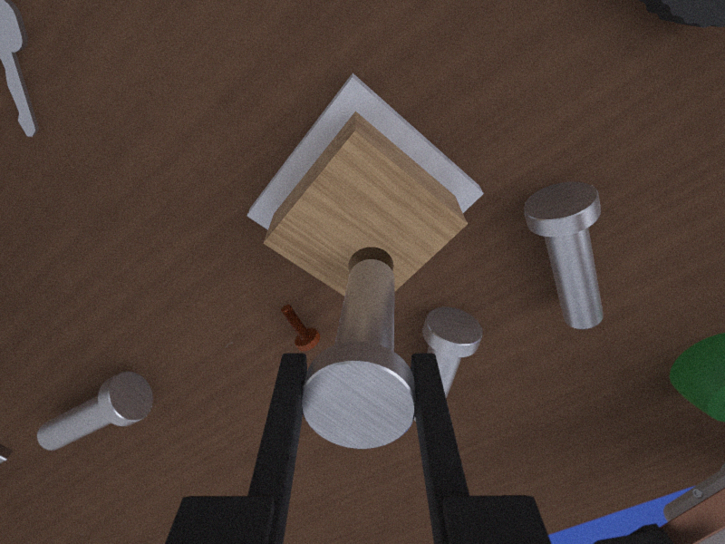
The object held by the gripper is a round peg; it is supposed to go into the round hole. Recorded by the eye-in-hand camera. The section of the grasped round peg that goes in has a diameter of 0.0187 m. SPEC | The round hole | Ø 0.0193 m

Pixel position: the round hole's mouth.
(370, 266)
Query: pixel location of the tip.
(371, 280)
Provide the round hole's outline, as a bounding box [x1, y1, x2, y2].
[348, 246, 393, 284]
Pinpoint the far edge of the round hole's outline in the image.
(371, 284)
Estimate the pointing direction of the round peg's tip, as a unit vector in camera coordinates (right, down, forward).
[0.07, -0.45, 0.89]
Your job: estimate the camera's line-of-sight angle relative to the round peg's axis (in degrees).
28°
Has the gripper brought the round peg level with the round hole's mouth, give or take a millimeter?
no
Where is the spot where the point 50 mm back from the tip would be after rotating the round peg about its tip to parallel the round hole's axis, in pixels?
(375, 371)
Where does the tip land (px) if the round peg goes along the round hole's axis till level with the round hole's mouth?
(371, 266)
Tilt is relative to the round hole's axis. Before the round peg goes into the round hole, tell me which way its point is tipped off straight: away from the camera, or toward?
Away
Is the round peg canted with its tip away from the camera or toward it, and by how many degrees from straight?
Tip away from the camera, 7°
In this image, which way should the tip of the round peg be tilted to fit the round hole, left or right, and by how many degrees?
Left, 4 degrees
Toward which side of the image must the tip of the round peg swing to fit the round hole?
Left
